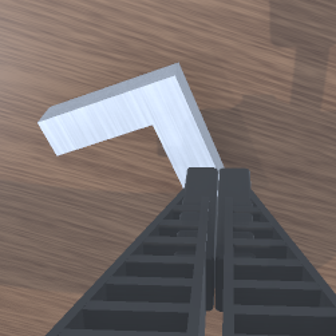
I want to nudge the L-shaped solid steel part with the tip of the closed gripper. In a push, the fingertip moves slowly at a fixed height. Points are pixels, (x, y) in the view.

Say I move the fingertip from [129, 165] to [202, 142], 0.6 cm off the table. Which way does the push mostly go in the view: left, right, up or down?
right

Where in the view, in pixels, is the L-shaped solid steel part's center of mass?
[155, 134]

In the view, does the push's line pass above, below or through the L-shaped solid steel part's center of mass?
Below it

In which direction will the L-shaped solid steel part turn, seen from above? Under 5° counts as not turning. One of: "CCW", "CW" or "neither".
CCW
